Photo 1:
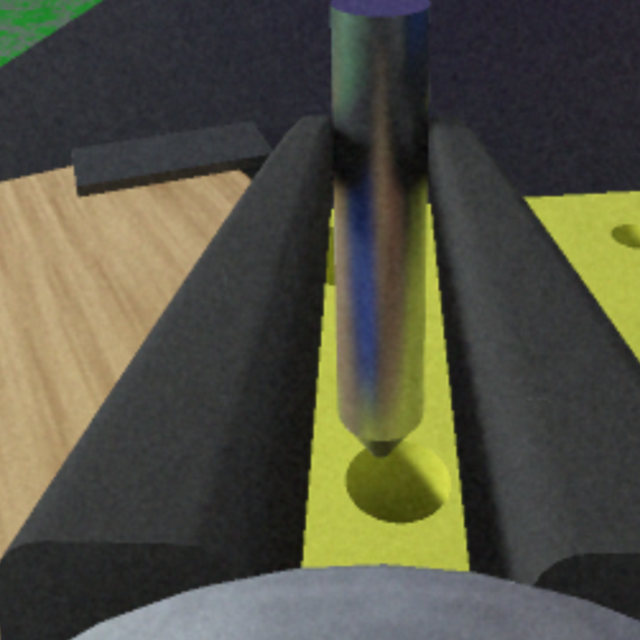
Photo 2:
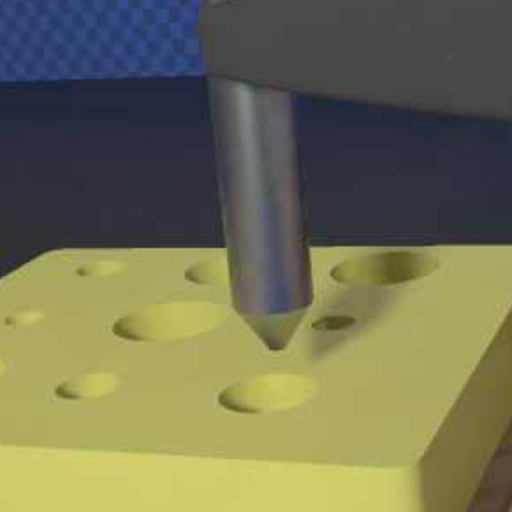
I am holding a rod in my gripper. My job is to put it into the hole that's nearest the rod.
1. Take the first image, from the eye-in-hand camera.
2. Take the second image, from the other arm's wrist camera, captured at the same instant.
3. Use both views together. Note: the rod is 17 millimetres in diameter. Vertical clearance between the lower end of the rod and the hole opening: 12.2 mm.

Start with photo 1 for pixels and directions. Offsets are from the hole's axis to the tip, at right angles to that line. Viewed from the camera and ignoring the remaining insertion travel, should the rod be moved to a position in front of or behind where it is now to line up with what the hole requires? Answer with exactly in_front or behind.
behind
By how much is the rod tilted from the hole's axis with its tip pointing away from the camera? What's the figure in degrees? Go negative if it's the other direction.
1
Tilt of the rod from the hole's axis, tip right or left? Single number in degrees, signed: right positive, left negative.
-1
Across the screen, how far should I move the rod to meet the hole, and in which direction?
3.5 mm to the right
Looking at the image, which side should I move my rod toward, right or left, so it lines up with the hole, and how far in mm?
Right, 3.5 mm
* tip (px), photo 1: (380, 450)
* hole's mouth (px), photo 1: (397, 479)
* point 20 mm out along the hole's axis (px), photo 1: (397, 397)
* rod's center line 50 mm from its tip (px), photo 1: (380, 225)
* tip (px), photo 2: (277, 347)
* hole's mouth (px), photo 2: (267, 392)
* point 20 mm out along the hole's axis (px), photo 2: (256, 305)
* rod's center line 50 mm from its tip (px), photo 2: (254, 108)
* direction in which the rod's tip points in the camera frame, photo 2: [0.09, 0.93, 0.35]
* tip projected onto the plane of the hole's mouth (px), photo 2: (283, 401)
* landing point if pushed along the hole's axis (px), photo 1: (381, 501)
